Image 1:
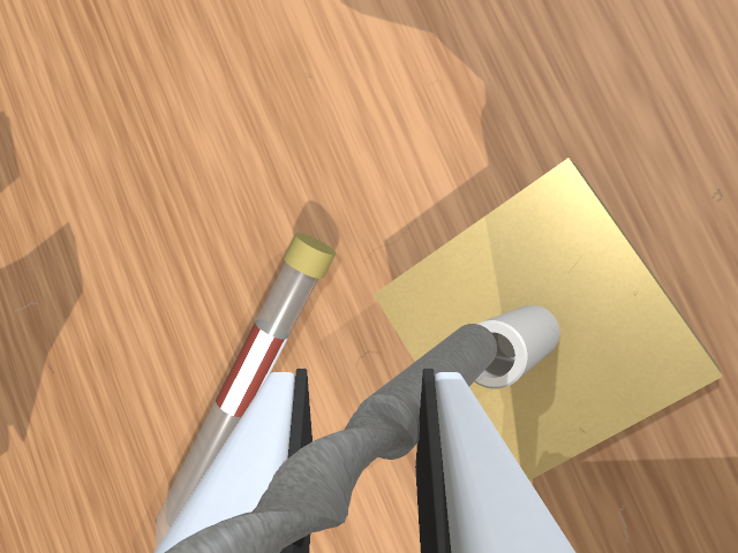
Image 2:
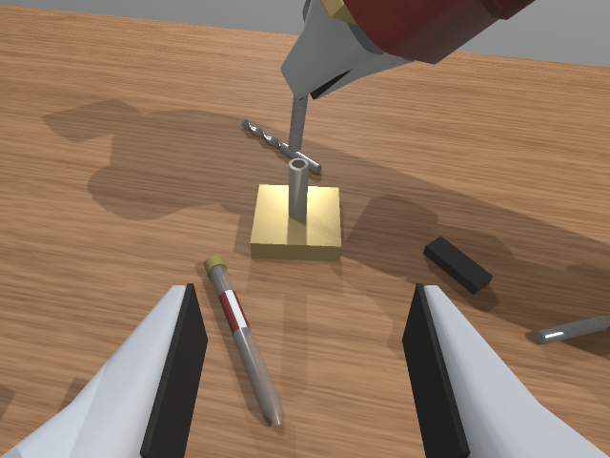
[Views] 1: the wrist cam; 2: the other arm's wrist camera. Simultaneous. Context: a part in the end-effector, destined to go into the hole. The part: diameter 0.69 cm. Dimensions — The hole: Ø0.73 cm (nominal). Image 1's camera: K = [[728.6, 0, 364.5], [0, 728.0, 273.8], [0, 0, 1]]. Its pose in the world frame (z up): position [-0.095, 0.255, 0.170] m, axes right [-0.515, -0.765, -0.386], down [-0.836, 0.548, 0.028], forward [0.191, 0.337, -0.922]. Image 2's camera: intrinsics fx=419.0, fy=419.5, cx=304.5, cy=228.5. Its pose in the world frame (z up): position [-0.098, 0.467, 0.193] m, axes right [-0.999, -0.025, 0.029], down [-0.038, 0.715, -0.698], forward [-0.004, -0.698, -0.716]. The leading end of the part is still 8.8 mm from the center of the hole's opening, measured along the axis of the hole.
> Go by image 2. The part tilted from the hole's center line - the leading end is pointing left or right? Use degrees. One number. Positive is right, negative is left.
-5

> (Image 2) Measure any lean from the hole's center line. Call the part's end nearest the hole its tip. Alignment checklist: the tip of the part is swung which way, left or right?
left

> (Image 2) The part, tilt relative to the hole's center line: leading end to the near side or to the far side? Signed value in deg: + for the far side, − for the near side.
4

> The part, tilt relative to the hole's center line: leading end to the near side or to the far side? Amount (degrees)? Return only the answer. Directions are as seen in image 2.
4° to the far side

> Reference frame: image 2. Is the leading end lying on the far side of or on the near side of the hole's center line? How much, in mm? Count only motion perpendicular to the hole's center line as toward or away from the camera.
1.0 mm to the far side

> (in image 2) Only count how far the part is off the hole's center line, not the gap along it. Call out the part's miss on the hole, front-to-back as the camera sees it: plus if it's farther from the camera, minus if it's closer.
+1.0 mm
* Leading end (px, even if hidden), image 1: (474, 345)
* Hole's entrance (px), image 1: (492, 354)
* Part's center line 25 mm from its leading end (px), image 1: (421, 393)
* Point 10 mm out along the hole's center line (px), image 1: (476, 363)
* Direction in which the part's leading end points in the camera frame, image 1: [0.38, -0.13, 0.91]
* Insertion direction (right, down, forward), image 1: [0.39, -0.03, 0.92]
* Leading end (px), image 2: (294, 148)
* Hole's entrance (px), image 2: (298, 163)
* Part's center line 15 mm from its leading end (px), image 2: (297, 124)
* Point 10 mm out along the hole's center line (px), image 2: (299, 148)
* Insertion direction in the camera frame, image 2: [-0.03, 0.70, 0.72]
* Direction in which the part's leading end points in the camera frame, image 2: [-0.12, 0.65, 0.75]
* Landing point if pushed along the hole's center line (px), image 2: (294, 162)
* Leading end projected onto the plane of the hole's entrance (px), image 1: (488, 339)
